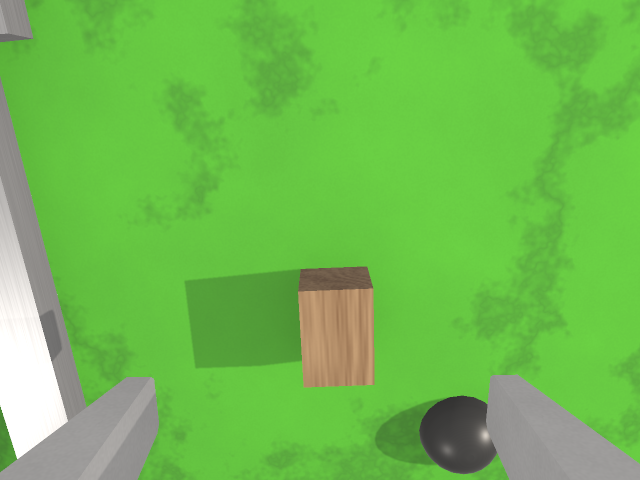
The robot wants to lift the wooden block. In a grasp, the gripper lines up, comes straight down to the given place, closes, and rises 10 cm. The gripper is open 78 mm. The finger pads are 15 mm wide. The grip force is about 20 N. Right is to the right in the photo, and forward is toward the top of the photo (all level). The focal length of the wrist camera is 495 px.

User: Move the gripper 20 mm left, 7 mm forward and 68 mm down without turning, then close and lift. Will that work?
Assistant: No.

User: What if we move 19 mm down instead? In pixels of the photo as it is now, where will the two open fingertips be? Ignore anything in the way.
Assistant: [177, 359] and [463, 357]

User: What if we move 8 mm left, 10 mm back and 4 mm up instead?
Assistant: [120, 450] and [456, 448]

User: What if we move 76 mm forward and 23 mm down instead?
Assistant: [158, 65] and [485, 62]
